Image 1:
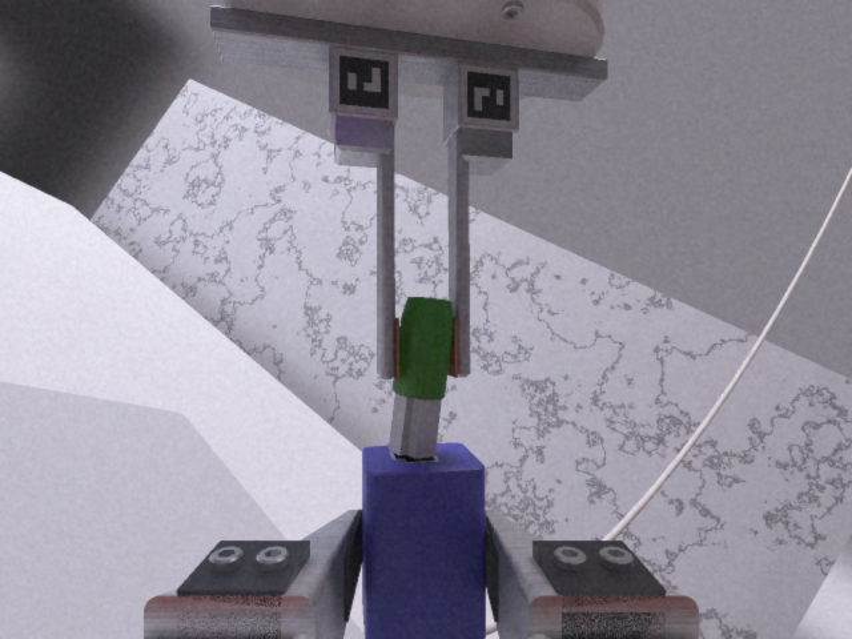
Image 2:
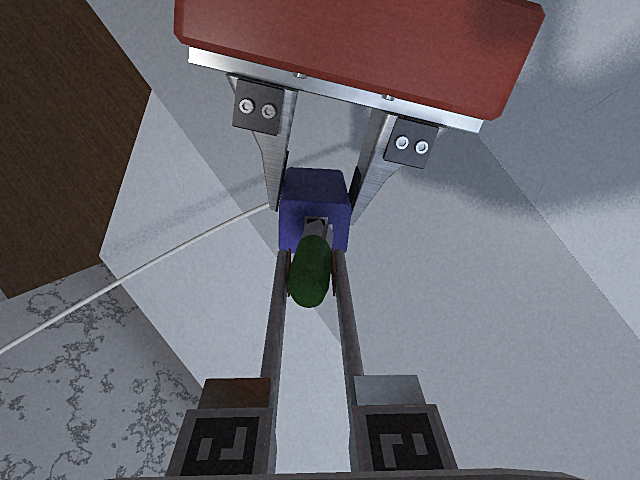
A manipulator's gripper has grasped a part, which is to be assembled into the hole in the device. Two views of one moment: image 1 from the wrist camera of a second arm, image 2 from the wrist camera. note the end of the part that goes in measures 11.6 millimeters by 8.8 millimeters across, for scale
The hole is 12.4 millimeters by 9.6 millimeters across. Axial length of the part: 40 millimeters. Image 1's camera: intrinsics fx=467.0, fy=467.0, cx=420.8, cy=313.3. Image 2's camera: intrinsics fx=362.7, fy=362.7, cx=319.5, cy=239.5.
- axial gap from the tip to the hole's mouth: 0.1 cm
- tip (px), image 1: (411, 451)
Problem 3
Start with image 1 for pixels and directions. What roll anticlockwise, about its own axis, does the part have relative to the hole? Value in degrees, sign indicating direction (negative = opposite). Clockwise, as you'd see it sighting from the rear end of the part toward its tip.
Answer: 29
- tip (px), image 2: (319, 233)
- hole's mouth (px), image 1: (416, 454)
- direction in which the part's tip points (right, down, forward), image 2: [0.10, -0.48, 0.87]
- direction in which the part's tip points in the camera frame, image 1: [-0.12, 0.99, -0.04]
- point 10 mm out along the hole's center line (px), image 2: (315, 244)
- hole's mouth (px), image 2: (315, 232)
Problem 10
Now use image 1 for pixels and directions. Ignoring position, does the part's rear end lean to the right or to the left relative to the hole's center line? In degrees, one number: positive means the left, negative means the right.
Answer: -7
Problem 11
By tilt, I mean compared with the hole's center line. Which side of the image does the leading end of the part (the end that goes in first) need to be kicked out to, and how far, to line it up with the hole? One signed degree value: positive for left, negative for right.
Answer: -7°
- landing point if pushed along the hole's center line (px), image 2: (318, 232)
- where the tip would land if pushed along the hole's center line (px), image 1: (411, 455)
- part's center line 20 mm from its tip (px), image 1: (420, 375)
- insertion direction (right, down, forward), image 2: [-0.03, -0.49, 0.87]
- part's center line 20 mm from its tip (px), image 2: (313, 258)
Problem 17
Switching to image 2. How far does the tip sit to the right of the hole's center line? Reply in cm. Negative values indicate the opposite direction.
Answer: 0.2
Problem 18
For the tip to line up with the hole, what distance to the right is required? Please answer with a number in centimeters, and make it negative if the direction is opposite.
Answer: -0.2
